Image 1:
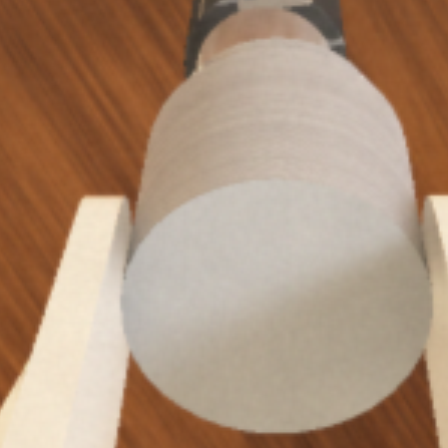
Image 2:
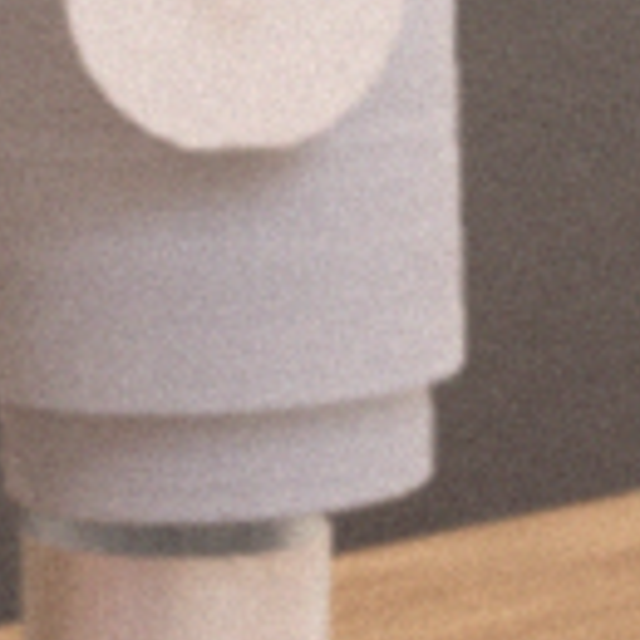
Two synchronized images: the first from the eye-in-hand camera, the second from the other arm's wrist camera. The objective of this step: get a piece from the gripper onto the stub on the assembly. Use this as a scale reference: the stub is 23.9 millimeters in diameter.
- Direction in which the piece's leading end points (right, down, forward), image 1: [0.00, -0.38, 0.93]
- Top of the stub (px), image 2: (175, 499)

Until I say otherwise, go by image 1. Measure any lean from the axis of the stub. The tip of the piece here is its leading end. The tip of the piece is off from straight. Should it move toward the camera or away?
away

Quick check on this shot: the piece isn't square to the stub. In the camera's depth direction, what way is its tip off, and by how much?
Toward the camera, 3°
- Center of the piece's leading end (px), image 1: (277, 133)
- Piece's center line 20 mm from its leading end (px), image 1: (276, 209)
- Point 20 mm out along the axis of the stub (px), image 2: (178, 243)
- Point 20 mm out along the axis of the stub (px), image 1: (263, 214)
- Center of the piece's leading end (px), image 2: (218, 479)

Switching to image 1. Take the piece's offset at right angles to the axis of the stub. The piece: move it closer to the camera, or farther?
Farther

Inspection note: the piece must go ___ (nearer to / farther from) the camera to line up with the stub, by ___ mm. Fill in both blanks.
Farther from, 3.2 mm
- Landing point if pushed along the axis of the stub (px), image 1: (277, 126)

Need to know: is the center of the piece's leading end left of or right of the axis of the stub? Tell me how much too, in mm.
2.0 mm right

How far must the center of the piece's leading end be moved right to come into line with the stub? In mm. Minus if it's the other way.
-2.0
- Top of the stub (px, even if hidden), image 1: (264, 145)
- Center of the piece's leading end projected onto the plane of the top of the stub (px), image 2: (218, 504)
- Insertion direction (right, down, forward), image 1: [0.00, -0.33, 0.95]
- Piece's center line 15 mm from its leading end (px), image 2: (210, 285)
